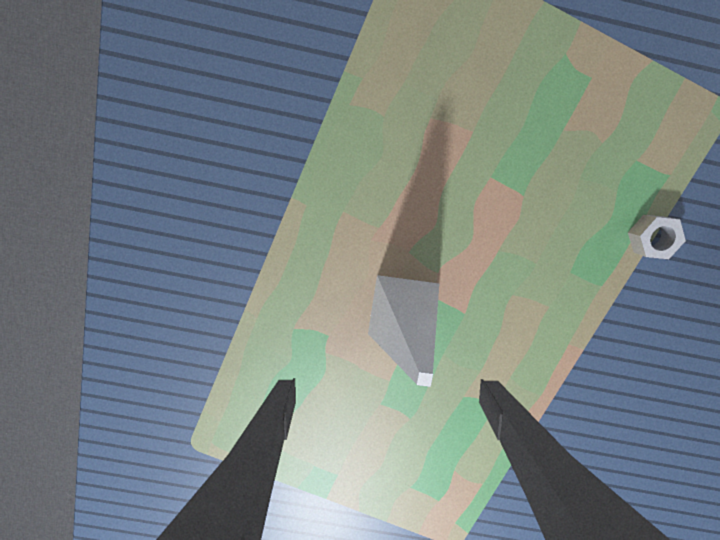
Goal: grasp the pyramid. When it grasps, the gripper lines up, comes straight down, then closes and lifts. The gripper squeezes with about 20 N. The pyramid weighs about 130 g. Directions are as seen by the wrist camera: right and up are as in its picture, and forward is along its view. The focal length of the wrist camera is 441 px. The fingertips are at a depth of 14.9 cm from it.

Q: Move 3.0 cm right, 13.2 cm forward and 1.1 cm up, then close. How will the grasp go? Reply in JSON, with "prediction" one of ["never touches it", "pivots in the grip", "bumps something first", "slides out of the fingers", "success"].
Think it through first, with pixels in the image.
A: Open fingertips: [373, 316] and [470, 317]
Their height above the table: 9.6 cm
Way in: clear.
Between the pads: nothing. They close 1.4 cm to the side of it.
Answer: {"prediction": "never touches it"}
